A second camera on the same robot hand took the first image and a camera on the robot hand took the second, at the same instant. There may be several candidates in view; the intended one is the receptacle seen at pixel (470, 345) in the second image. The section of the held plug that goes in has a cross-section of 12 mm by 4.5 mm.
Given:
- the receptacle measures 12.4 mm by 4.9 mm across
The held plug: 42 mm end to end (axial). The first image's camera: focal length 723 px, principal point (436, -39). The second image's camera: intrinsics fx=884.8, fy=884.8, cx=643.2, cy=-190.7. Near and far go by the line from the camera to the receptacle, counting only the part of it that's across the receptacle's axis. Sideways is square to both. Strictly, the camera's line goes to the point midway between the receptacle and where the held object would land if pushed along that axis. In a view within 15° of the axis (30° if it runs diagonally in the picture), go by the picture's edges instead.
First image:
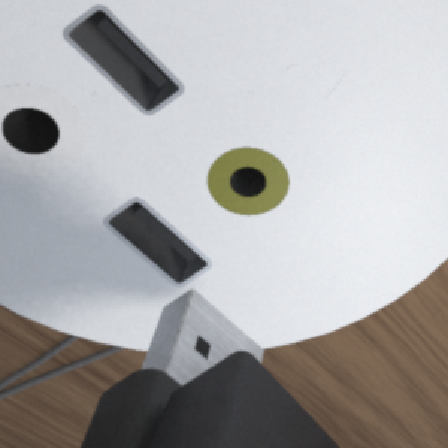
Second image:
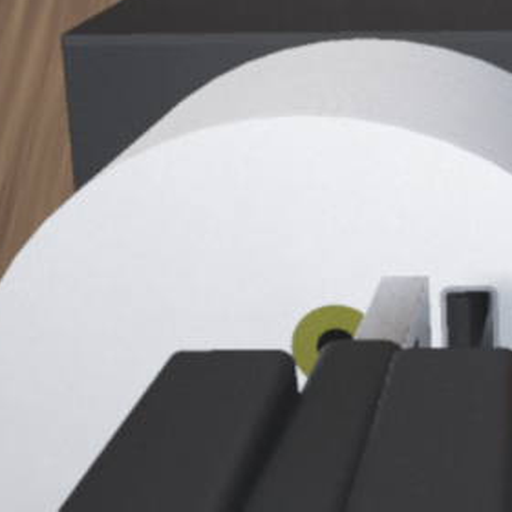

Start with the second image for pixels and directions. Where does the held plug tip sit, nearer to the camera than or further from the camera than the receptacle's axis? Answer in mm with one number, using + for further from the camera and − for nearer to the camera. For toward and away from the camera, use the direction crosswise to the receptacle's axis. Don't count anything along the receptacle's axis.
-6.7
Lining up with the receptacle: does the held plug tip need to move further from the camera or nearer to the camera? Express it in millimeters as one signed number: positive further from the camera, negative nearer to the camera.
6.7
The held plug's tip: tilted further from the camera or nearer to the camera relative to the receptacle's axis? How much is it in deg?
0°
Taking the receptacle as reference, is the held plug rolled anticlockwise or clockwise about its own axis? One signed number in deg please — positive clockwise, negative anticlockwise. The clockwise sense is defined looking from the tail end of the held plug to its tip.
0
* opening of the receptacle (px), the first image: (158, 243)
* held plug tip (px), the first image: (214, 328)
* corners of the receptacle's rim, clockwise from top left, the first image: (106, 221), (137, 199), (209, 264), (179, 284)
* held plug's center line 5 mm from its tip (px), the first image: (204, 366)
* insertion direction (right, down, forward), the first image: [-0.08, -0.34, 0.94]
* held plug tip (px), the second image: (408, 333)
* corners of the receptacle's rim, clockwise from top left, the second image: (445, 291), (492, 290), (495, 398), (449, 399)
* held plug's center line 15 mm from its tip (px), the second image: (357, 470)
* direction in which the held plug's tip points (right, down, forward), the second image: [0.00, -0.12, 0.99]
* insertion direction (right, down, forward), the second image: [0.00, -0.12, 0.99]
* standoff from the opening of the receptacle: 9.1 mm
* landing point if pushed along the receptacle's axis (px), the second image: (430, 272)
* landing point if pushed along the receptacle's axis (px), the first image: (229, 268)
